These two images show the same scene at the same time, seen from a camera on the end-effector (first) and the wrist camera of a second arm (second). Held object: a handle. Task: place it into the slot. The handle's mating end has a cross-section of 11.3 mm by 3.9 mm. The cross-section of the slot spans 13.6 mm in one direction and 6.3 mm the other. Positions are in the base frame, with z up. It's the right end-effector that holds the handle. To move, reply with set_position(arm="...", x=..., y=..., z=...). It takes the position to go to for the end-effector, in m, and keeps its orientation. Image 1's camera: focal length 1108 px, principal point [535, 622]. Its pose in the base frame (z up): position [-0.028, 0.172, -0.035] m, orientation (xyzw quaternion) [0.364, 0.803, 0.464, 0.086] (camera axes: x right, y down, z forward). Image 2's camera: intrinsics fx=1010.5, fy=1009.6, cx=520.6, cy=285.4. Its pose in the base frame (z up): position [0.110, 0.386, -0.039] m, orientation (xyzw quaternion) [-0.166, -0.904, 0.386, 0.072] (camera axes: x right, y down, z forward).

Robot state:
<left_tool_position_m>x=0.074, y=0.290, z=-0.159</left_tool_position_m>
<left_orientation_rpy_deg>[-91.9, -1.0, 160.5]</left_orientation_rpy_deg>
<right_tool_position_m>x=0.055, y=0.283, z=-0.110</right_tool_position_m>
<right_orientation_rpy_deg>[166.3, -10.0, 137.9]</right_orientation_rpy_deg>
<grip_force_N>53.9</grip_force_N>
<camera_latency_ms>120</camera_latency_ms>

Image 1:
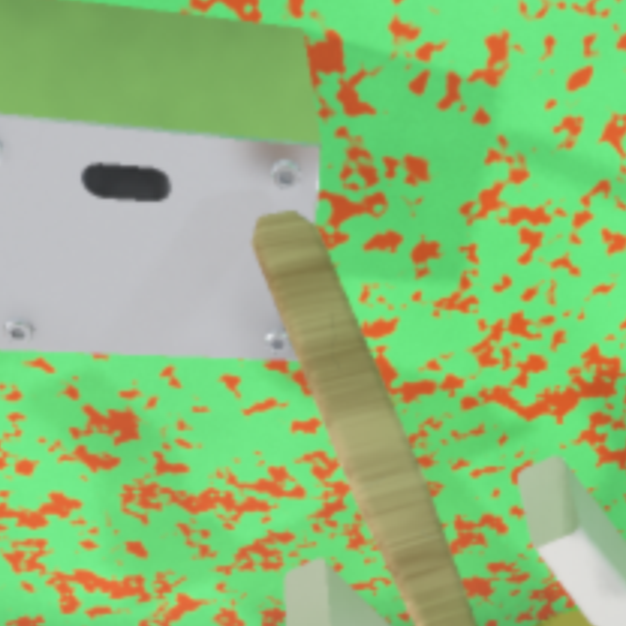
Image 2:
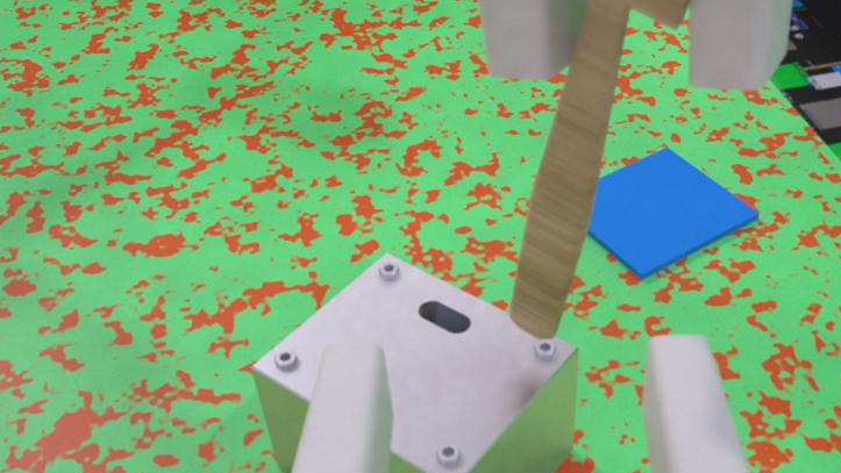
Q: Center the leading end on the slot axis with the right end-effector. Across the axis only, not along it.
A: set_position(arm="right", x=0.069, y=0.265, z=-0.110)
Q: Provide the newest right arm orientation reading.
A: [166.3, -10.0, 137.9]
